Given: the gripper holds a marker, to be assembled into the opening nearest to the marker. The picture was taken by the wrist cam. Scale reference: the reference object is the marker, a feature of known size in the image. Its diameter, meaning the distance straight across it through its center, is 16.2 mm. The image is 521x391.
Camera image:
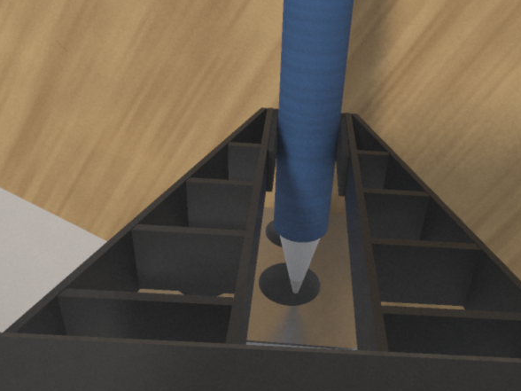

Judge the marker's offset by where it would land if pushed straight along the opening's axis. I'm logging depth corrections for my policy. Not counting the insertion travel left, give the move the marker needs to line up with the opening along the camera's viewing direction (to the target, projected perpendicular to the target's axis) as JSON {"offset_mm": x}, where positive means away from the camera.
{"offset_mm": 5.9}

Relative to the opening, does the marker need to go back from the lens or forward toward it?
Back from the lens, 5.9 mm.

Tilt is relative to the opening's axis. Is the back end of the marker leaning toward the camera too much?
Yes

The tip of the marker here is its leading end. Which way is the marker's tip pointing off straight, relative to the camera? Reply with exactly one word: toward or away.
away

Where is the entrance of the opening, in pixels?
(289, 283)

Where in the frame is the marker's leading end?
(295, 291)

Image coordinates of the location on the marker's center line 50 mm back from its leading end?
(305, 160)

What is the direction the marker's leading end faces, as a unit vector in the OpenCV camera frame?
[-0.07, 0.86, 0.50]

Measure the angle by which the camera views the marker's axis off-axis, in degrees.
44°

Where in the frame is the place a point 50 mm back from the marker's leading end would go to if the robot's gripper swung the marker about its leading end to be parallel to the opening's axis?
(312, 154)

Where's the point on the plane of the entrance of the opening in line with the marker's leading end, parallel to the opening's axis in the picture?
(295, 296)

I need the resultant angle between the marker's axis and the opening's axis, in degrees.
5°

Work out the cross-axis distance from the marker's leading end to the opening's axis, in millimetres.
6.3 mm
